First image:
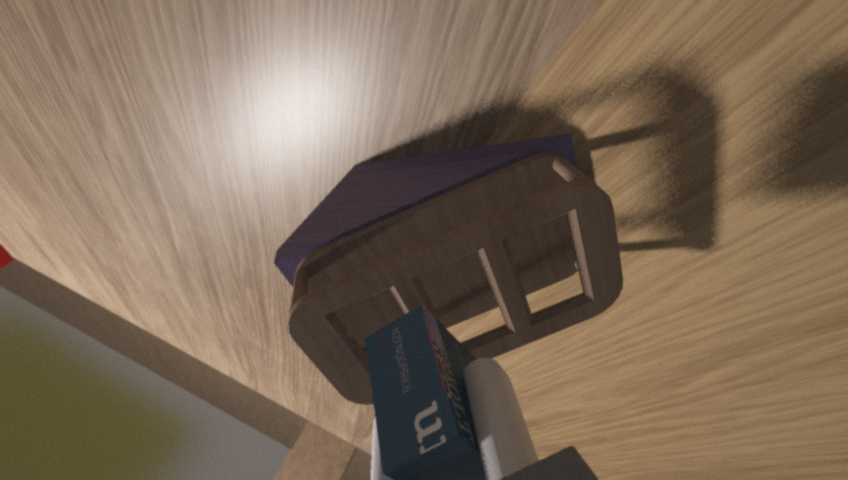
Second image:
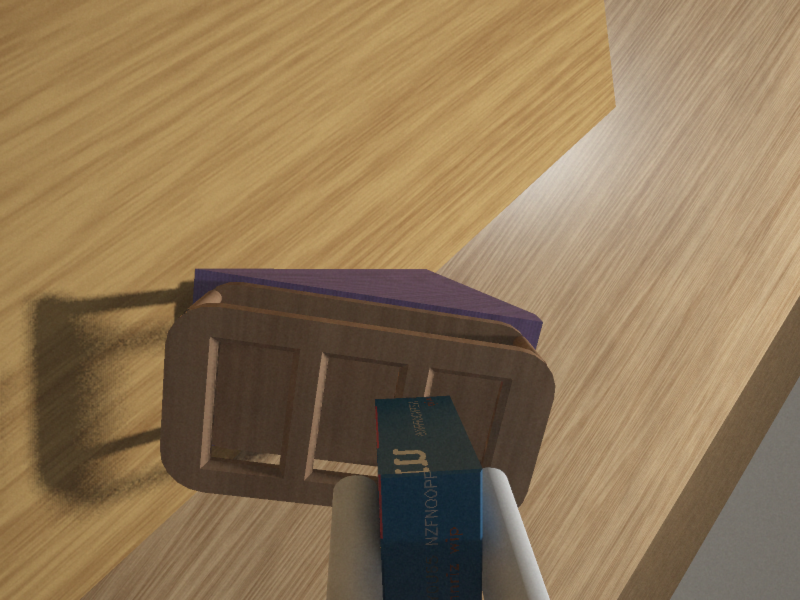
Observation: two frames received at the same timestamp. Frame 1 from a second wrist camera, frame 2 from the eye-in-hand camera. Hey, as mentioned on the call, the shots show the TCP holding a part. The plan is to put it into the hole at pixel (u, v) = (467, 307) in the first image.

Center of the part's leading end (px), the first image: (425, 348)
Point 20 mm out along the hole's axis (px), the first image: (483, 350)
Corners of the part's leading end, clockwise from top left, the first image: (367, 336), (420, 304), (475, 359), (429, 384)
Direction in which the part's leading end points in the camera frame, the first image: [-0.21, -0.61, 0.77]
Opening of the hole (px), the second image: (354, 424)
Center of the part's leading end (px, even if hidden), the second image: (413, 461)
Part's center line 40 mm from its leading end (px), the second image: (432, 561)
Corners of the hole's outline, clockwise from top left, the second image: (328, 359), (400, 369), (379, 484), (311, 476)
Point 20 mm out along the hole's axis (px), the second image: (352, 464)
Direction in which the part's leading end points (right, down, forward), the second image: [-0.07, -0.17, 0.98]
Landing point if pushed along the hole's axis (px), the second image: (410, 438)
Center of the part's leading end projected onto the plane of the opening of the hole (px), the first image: (419, 322)
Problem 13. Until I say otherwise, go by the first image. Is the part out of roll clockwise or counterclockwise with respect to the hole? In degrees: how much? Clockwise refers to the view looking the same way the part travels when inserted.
Counterclockwise, 11 degrees
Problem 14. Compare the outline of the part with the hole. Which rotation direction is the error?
Counterclockwise
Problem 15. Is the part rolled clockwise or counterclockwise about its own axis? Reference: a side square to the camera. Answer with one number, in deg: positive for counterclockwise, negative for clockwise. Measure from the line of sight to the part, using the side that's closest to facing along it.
22
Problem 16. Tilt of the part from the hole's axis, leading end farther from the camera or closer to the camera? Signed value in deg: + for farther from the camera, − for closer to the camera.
-6
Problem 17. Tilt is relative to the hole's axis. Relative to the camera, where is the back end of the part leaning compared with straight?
Away from the camera
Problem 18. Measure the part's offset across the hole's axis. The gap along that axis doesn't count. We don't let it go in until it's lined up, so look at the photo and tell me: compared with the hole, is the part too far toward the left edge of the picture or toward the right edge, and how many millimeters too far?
Toward the left edge, 17.4 mm
